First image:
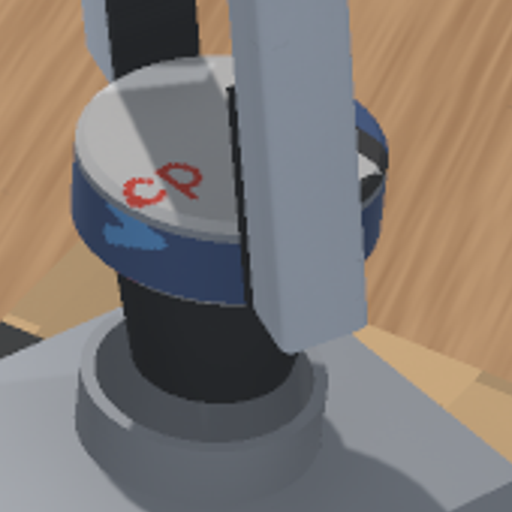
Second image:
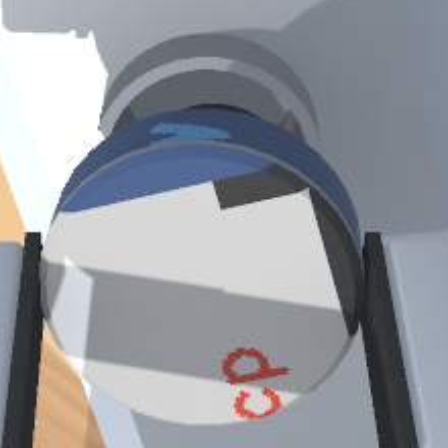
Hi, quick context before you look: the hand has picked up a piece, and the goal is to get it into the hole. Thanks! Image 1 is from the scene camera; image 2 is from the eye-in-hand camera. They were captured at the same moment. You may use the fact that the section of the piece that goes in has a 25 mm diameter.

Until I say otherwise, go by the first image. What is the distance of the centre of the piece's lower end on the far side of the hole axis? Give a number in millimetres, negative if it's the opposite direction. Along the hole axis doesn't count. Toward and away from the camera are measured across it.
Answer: -0.7
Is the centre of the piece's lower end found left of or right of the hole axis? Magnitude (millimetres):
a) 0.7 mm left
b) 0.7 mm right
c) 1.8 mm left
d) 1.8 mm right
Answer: b
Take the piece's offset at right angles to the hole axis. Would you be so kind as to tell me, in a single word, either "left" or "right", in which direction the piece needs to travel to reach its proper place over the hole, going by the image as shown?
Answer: left
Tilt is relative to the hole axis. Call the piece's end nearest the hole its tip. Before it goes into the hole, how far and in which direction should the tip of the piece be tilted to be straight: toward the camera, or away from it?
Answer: 2.3° away from the camera
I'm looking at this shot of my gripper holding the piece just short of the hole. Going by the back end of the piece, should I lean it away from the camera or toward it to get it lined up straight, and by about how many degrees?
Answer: Toward the camera, 2.3°
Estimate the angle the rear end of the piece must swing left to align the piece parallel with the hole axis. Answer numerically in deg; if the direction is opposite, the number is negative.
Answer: -1.2
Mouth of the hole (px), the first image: (204, 371)
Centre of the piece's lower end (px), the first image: (212, 354)
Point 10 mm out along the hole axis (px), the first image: (212, 303)
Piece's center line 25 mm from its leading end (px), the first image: (229, 175)
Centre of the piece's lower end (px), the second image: (214, 172)
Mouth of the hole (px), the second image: (207, 163)
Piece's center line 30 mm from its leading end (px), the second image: (199, 296)
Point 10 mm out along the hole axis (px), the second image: (206, 199)
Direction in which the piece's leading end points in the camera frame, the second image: [0.08, -0.46, 0.88]
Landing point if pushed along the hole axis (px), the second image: (214, 161)
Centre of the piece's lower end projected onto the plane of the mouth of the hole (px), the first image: (209, 376)
